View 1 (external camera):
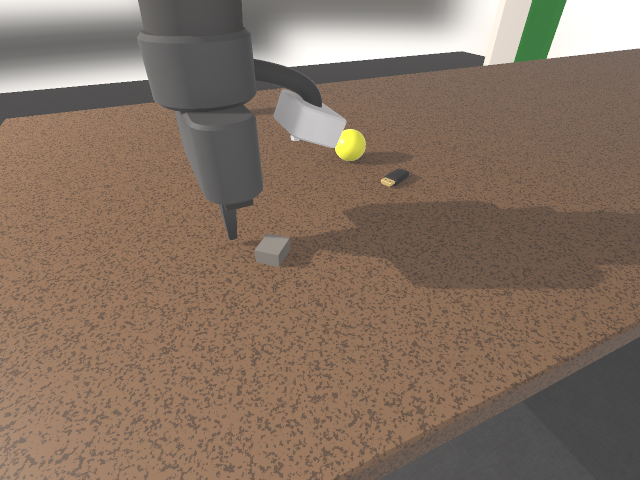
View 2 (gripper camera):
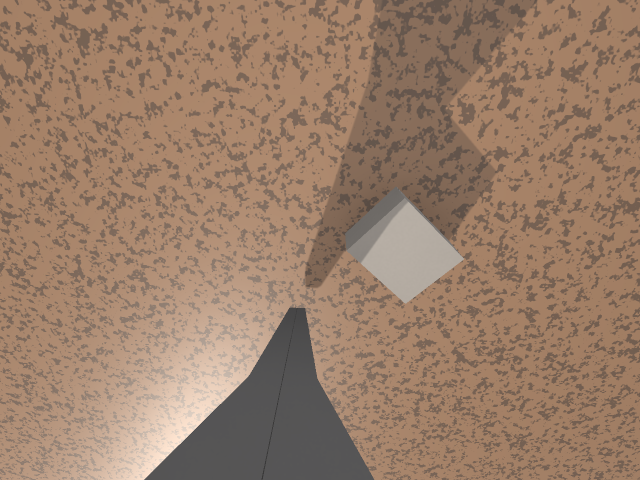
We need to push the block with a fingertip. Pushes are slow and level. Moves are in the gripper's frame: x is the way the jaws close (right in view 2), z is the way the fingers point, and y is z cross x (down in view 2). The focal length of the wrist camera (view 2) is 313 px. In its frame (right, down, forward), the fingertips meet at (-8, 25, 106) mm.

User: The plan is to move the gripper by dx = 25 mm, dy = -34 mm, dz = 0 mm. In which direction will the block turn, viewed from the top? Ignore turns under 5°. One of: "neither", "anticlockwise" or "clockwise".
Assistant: clockwise

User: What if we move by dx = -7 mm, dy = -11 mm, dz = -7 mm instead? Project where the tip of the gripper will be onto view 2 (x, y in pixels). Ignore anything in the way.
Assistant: (272, 297)
